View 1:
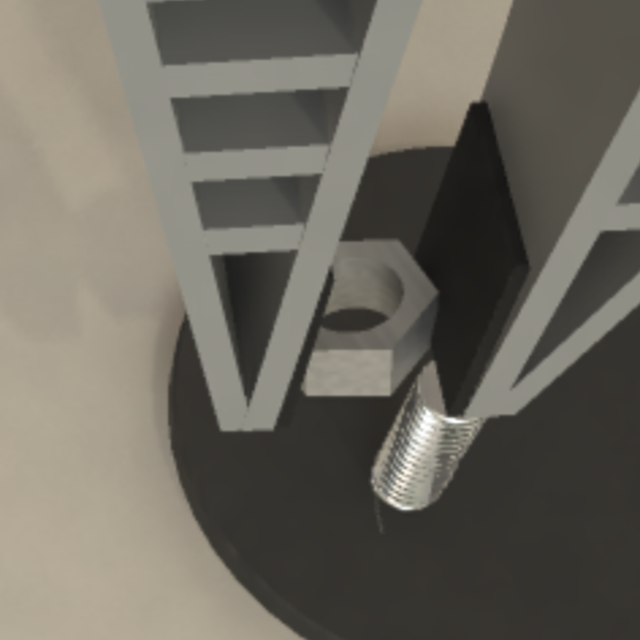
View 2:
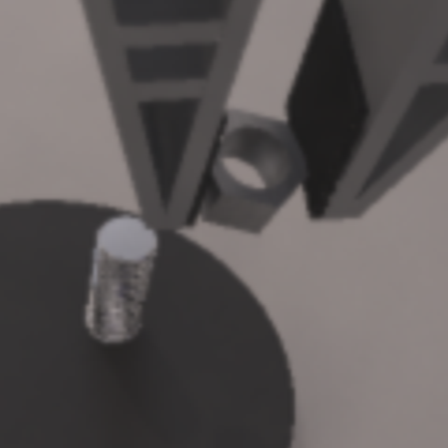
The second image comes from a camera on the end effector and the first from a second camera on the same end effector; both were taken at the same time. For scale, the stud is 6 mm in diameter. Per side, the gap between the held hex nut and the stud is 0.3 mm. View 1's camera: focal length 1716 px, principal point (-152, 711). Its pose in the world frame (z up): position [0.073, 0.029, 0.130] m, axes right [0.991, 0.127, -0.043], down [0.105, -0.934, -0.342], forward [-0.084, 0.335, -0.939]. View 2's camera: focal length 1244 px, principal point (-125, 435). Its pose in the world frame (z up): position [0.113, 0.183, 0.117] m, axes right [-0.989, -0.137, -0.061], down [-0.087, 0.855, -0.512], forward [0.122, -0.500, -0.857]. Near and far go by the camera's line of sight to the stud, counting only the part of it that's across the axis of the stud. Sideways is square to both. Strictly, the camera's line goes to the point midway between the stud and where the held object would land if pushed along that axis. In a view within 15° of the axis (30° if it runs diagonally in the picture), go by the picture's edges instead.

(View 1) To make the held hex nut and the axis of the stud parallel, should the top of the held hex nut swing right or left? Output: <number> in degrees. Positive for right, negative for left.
15
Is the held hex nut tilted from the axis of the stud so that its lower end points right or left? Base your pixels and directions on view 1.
Right
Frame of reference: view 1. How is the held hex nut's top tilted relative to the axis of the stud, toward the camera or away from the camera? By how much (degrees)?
Away, 3 deg
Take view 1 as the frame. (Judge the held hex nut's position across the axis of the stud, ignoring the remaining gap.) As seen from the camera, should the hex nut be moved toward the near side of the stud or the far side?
far
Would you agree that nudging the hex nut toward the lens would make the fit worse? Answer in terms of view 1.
Yes
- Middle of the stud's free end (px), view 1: (457, 387)
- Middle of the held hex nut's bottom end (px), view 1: (352, 344)
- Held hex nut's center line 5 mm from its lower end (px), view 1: (352, 295)
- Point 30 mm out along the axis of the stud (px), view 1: (609, 116)
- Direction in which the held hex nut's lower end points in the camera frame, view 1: [0.25, 0.48, 0.84]
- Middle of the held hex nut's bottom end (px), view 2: (232, 187)
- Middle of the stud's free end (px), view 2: (127, 238)
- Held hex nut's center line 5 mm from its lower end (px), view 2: (254, 157)
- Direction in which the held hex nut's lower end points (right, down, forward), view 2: [-0.15, 0.36, 0.92]
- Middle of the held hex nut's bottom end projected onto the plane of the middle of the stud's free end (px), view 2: (220, 233)
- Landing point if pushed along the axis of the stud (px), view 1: (330, 393)
